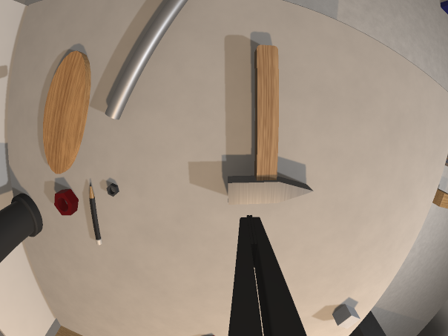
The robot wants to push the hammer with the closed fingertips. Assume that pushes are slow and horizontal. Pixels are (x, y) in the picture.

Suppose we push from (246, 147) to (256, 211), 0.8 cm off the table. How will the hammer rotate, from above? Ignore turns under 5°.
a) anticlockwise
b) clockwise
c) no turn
a
